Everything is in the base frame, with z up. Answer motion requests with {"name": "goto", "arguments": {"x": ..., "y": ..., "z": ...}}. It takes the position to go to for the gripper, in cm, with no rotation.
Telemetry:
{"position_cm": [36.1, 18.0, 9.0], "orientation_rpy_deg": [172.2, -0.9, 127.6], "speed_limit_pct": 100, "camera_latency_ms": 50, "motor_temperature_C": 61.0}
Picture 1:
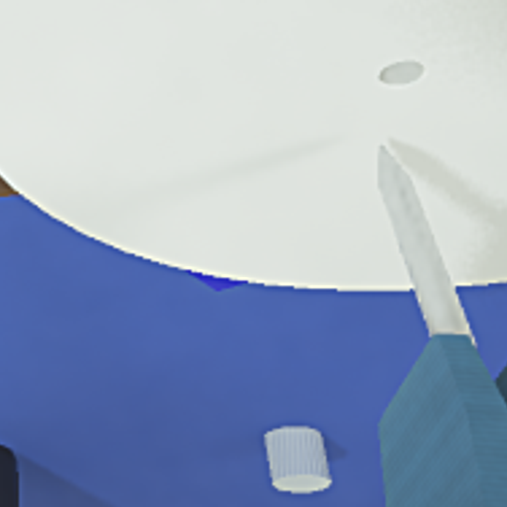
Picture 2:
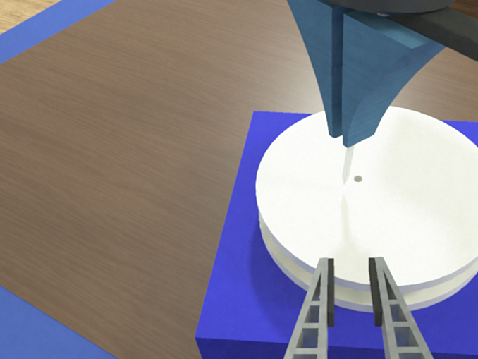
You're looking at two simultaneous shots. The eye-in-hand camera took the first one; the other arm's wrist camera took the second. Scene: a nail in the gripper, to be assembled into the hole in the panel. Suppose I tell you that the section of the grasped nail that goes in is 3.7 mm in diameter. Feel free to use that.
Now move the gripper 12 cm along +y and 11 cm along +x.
{"name": "goto", "arguments": {"x": 47.1, "y": 30.0, "z": 9.0}}
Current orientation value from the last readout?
[172.2, -0.9, 127.6]
